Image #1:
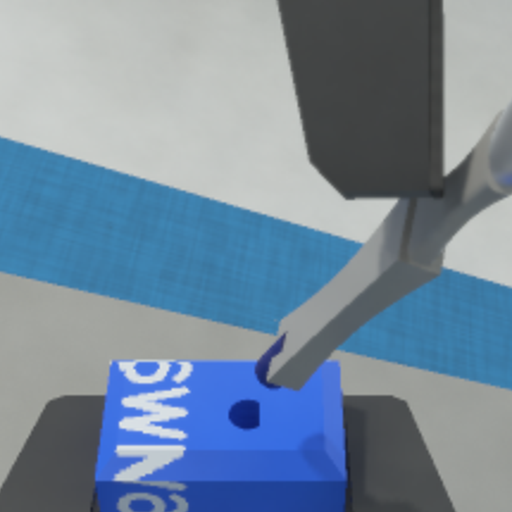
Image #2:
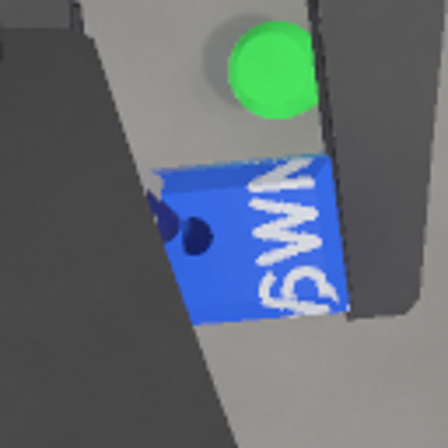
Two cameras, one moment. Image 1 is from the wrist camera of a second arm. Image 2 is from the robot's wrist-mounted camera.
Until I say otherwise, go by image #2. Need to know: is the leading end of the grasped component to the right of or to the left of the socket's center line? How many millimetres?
2.7 mm left

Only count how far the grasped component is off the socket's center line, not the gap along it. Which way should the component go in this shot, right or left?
It should go right.

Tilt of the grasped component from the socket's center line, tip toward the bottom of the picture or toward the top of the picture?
down

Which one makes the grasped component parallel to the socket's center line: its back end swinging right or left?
right

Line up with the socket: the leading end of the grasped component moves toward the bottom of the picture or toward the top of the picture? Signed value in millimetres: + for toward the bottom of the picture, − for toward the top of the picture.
1.6

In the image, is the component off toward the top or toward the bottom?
Top
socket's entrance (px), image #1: (247, 414)
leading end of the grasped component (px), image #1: (272, 371)
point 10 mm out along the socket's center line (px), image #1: (246, 348)
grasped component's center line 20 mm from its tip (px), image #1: (344, 303)
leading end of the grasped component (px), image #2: (164, 226)
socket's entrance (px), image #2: (193, 236)
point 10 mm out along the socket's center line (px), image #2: (191, 244)
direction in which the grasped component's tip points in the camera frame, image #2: [0.44, 0.46, 0.77]
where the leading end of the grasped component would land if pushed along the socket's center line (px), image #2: (167, 220)
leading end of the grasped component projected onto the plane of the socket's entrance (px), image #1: (272, 428)
